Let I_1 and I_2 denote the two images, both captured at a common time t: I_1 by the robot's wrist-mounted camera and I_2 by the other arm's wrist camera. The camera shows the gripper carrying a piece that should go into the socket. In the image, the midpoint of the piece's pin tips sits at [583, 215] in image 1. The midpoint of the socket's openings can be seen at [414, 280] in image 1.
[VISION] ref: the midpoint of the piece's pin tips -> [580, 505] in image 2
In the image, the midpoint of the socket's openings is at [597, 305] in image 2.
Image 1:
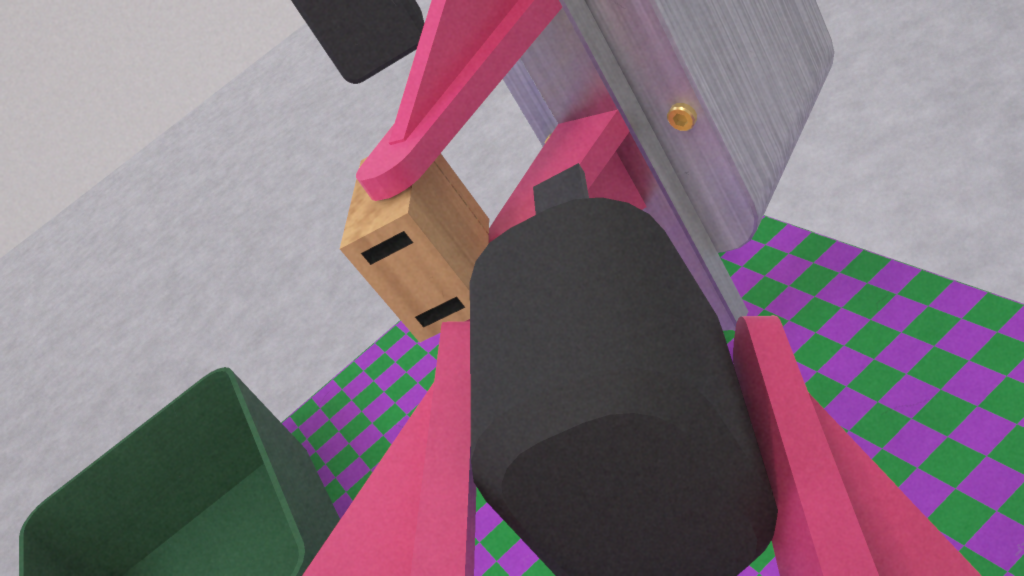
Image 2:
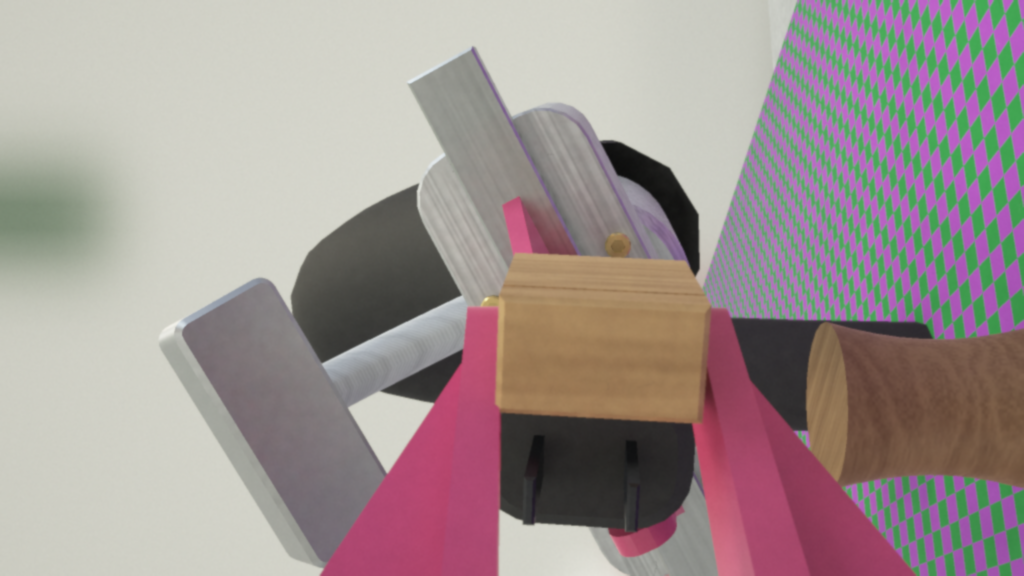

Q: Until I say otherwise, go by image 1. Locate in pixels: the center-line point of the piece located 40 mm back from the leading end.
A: [622, 452]

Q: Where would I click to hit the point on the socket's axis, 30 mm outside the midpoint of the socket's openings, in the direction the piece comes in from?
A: [392, 438]

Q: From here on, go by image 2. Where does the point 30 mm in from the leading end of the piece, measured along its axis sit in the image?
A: [586, 432]

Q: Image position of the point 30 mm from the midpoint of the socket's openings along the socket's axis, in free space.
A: [593, 260]

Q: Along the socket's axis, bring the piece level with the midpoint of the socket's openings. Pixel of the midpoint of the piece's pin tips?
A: [580, 523]

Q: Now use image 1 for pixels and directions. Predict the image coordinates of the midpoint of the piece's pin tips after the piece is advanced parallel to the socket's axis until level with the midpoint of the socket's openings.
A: [581, 192]

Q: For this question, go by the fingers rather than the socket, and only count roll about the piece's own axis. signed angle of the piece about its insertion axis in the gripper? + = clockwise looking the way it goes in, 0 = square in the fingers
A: -30°

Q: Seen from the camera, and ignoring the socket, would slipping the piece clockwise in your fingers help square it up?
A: Yes

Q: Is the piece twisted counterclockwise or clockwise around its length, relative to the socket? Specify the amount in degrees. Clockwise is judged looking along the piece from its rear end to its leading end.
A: clockwise, 1°

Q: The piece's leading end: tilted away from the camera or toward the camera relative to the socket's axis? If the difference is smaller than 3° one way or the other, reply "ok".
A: ok

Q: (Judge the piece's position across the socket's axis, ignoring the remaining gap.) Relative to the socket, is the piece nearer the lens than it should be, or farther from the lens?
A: Nearer

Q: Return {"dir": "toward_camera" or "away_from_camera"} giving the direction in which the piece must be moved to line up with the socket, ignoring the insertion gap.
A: {"dir": "away_from_camera"}

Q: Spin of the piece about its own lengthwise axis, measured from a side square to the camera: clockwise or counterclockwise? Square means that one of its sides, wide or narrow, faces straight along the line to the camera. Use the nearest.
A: counterclockwise

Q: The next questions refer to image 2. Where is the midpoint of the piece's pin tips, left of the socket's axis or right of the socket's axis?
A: left

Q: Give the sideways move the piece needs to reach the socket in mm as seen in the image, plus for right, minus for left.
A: +2.5 mm
